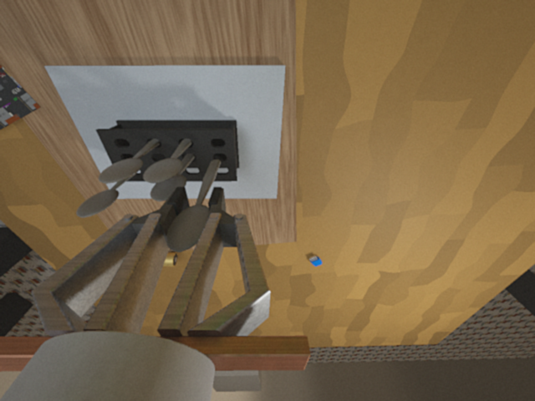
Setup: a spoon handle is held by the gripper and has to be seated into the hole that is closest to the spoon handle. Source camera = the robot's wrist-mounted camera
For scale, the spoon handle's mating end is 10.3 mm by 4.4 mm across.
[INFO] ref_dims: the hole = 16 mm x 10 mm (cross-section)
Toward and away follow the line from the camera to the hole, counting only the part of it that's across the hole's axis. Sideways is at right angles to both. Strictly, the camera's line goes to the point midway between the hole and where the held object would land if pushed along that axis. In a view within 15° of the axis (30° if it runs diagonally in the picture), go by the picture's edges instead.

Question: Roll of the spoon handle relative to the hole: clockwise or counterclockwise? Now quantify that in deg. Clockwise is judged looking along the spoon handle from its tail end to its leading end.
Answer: Can't tell exactly from this view: somewhere between 4 degrees counterclockwise and 32 degrees counterclockwise. A closer look or another angle would help.
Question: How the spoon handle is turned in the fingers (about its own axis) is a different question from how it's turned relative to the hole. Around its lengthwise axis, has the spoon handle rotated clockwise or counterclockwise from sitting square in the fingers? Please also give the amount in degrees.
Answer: Can't tell exactly from this view: somewhere between 2 degrees clockwise and 27 degrees counterclockwise. A closer look or another angle would help.
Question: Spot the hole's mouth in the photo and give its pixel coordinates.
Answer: (219, 157)
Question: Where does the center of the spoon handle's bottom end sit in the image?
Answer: (216, 160)
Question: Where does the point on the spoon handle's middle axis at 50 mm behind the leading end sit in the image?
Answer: (205, 186)
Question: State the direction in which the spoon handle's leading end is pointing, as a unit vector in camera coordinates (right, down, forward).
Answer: [0.00, -0.58, 0.82]
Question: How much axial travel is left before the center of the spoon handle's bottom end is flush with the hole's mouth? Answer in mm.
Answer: Hard to tell from this far: roughly 2 to 26 mm. A closer look would help.
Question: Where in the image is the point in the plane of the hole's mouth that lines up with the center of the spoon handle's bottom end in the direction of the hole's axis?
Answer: (219, 154)
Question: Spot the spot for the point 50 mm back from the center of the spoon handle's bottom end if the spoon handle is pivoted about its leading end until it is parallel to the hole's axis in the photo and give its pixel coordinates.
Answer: (206, 186)
